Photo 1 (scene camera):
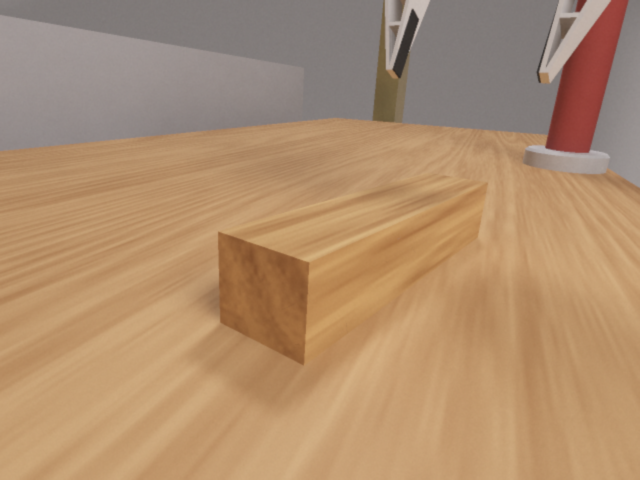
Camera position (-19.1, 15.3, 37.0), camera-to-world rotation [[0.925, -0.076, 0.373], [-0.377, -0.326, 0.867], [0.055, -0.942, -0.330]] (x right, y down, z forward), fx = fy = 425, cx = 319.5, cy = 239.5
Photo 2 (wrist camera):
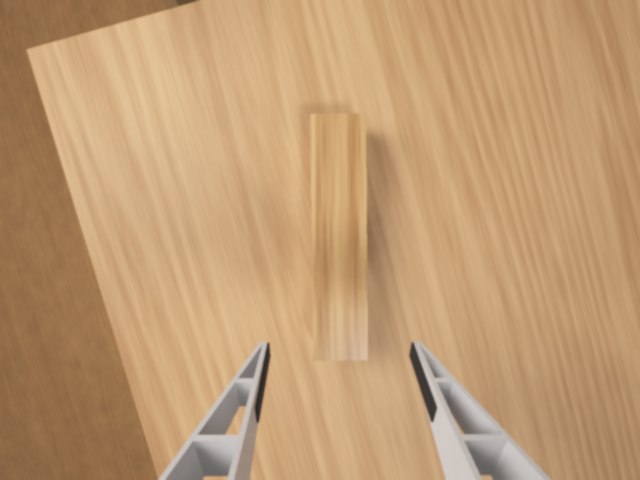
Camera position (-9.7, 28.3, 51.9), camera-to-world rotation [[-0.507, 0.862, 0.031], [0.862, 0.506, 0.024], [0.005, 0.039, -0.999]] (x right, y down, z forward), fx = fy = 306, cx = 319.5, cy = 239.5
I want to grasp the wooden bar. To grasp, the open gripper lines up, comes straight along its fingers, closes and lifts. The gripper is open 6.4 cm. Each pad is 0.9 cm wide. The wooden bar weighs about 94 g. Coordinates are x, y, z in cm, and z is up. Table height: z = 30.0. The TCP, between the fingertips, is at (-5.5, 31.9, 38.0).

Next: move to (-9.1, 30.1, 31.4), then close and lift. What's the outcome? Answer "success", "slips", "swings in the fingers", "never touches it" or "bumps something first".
success

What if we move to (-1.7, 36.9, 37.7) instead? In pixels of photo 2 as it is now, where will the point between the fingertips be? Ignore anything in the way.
(389, 464)

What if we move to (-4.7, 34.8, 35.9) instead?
(377, 372)

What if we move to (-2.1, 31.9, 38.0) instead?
(303, 411)

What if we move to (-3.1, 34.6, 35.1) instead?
(356, 387)

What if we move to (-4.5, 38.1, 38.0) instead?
(444, 433)

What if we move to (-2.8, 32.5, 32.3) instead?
(321, 353)

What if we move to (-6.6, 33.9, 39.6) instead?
(399, 364)

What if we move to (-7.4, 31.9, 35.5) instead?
(354, 300)
